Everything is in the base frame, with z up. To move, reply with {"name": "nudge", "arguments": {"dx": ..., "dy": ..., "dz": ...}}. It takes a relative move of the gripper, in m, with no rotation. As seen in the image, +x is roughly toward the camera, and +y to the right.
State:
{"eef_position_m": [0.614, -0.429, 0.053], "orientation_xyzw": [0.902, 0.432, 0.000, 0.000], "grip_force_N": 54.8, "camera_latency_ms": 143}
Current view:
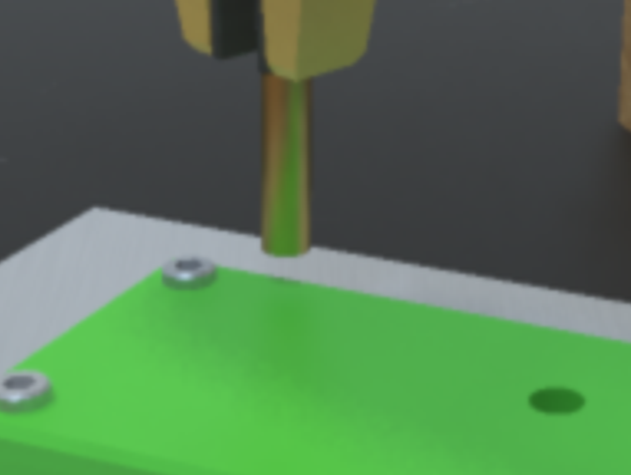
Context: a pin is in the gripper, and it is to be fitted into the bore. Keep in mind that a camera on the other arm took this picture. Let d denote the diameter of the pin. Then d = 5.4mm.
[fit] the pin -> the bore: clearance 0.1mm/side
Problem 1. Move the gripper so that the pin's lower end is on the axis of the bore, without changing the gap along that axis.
{"name": "nudge", "arguments": {"dx": 0.027, "dy": 0.029, "dz": 0.000}}
